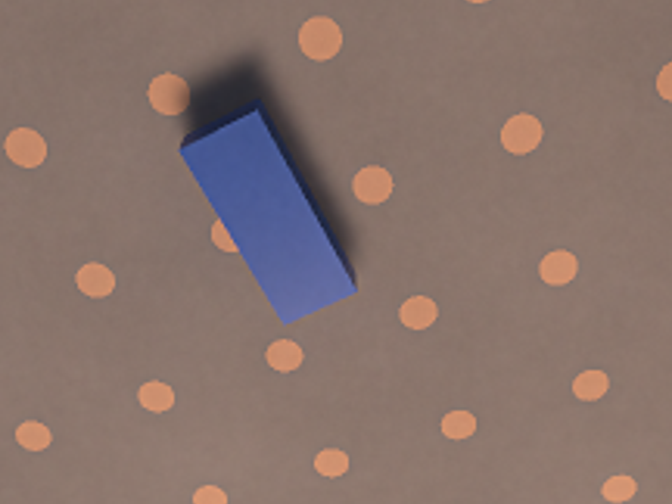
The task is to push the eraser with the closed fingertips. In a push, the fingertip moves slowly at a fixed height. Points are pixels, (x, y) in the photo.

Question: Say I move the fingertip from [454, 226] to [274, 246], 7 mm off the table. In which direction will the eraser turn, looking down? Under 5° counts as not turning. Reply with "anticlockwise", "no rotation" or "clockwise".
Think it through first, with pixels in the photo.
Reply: In the photo, it goes mostly left.
The center of mass is at [272, 215].
The push's line passes below the center of mass.
Pushing left, below the center of mass, turns it clockwise.
Answer: clockwise
